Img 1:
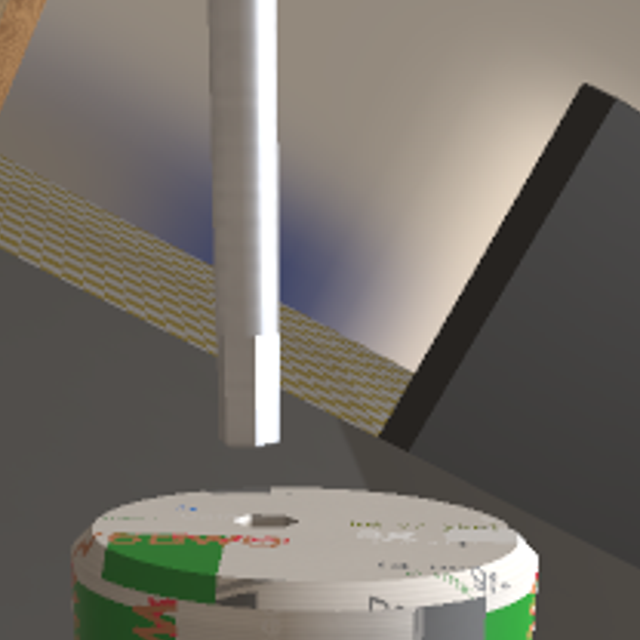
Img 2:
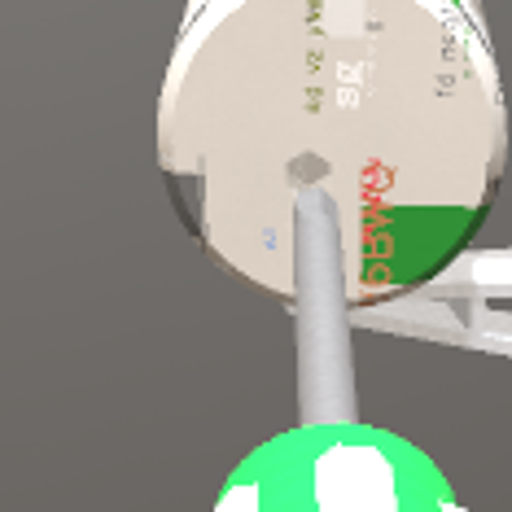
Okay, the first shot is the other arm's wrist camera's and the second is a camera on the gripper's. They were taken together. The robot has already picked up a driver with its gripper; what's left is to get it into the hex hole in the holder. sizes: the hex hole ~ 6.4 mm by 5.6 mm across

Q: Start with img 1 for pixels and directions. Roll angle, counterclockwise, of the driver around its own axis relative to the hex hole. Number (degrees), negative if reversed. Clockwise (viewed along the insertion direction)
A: -13
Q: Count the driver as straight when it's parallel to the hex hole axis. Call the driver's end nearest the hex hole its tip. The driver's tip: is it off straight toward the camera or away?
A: Away, by 2°.
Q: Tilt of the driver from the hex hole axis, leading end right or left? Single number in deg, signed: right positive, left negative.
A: 1
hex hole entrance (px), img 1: [266, 520]
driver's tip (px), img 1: [248, 443]
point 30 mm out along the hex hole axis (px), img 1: [271, 184]
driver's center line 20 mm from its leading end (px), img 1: [245, 215]
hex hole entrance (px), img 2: [308, 175]
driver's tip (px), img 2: [314, 208]
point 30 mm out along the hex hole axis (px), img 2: [303, 254]
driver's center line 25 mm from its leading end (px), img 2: [319, 281]
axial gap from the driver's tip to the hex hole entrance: 7.5 mm
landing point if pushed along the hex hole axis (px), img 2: [315, 189]
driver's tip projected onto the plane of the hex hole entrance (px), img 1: [248, 522]
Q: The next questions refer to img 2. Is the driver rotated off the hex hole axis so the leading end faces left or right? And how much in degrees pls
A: 2 degrees left
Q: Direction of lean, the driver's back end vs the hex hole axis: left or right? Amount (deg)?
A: 2 degrees right
